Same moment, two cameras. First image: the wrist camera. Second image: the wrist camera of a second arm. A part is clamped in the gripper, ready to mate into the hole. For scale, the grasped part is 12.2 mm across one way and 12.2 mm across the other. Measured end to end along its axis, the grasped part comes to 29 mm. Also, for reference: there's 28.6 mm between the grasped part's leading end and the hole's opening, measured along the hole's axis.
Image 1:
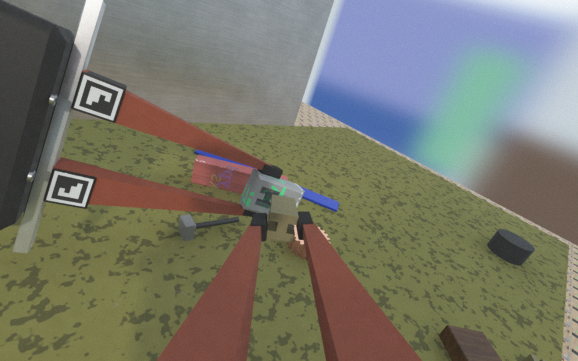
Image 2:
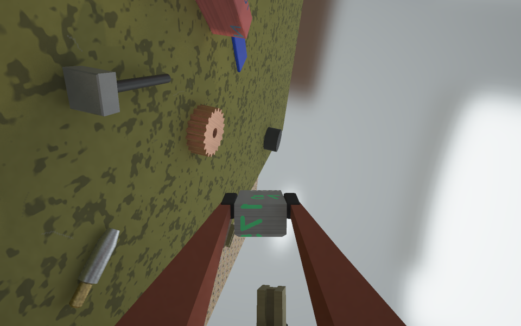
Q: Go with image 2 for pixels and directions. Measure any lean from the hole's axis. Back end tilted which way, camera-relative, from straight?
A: Toward the camera.

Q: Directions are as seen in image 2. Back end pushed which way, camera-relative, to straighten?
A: Away from the camera.

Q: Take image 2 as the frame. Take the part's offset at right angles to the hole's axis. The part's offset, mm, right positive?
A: 5.9 mm

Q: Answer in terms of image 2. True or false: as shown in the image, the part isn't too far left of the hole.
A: True

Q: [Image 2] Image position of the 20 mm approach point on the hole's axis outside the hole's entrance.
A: [260, 268]

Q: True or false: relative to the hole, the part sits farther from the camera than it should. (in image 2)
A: False

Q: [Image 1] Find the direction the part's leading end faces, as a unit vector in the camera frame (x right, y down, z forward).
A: [-0.04, -0.21, 0.98]

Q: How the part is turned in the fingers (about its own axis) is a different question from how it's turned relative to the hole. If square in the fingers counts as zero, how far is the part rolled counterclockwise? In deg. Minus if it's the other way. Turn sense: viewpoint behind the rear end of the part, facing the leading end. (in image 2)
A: -12

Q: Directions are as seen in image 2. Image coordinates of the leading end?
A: [271, 287]

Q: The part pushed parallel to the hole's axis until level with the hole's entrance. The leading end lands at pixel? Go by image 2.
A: [272, 231]

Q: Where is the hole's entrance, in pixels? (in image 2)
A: [260, 230]

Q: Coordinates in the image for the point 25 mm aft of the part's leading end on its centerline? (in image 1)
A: [282, 224]

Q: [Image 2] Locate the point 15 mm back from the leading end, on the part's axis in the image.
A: [271, 321]

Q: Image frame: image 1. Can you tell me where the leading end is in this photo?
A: [281, 207]

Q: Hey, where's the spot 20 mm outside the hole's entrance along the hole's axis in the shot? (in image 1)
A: [276, 211]

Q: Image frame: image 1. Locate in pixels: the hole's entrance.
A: [267, 198]

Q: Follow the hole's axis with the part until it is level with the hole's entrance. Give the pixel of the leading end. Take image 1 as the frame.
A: [267, 188]

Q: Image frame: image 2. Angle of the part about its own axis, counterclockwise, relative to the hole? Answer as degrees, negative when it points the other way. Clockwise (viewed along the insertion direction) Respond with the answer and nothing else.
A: 13

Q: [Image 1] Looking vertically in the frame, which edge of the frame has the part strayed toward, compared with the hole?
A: The top edge

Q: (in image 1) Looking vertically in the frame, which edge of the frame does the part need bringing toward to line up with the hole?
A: The bottom edge

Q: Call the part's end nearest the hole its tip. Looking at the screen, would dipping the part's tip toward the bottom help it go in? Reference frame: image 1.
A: No

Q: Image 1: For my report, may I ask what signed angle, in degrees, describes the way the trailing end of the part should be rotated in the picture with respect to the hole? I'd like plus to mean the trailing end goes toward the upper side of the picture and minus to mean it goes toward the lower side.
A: -7°
